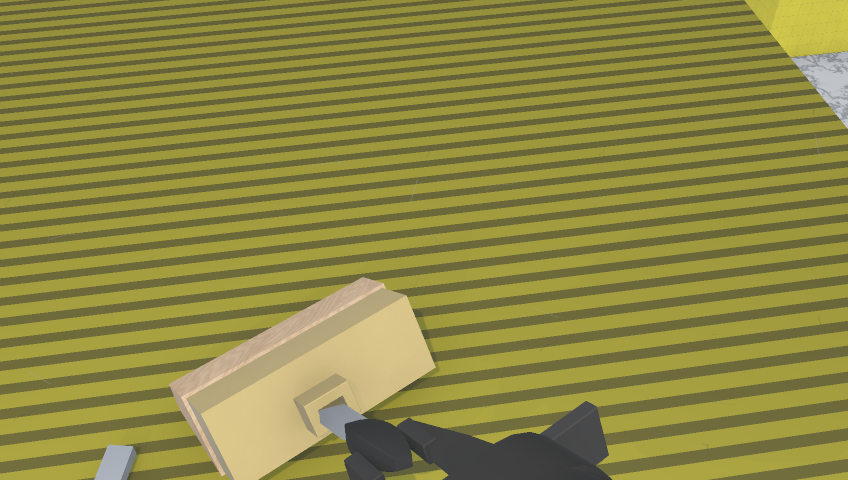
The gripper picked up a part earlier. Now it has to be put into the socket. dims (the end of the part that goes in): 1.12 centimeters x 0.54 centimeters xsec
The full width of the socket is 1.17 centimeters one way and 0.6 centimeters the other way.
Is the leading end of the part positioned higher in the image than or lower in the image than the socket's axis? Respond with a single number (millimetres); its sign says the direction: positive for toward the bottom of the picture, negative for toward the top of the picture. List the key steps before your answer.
Tip at (331, 413), socket at (333, 409)
Gap along the axis ≈ 0.2 mm
Pushed straight in, it lands at (331, 413)
Its miss has a component of 3.6 px toward the bottom of the picture
Scale that way ≈ 2.39 px/mm
Offset = 3.6 / 2.39 = 1.5 mm
Final answer: 1.5

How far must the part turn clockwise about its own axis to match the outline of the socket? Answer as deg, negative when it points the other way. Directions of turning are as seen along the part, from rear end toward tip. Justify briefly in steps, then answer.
Across its tip, its midline runs from (331, 407) to (332, 419)
Matched to the socket, that would run from (329, 407) to (334, 418)
So it's rolled about 18° clockwise
Final answer: -18

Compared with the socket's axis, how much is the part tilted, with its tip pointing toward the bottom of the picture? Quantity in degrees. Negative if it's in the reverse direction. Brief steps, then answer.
Tip at (331, 413)
50 mm back along its center line: (386, 450)
If it were straight, that would be at (386, 450)
The difference has a component of 0.0 px toward the bottom of the picture
At about 2.73 px/mm, that's 0.0 / 2.73 = 0.0 mm
Its rear end leans asin(0.0 / 50) = 0° that way
Final answer: 0

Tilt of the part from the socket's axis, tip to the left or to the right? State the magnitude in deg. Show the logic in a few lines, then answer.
Tip at (331, 413)
50 mm back along its center line: (386, 450)
If it were straight, that would be at (386, 450)
The difference has a component of 0.0 px to the right
At about 2.57 px/mm, that's 0.0 / 2.57 = 0.0 mm
Its rear end leans asin(0.0 / 50) = 0° that way
Final answer: 0°

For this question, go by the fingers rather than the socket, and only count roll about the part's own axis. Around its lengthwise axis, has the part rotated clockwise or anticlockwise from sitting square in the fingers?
Clockwise

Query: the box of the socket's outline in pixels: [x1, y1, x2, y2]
[318, 395, 348, 422]

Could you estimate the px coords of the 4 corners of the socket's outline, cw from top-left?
(318, 410), (342, 395), (348, 407), (324, 422)

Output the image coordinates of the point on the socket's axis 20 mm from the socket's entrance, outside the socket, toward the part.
(353, 422)

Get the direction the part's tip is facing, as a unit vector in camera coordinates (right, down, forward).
[-0.48, -0.08, 0.87]
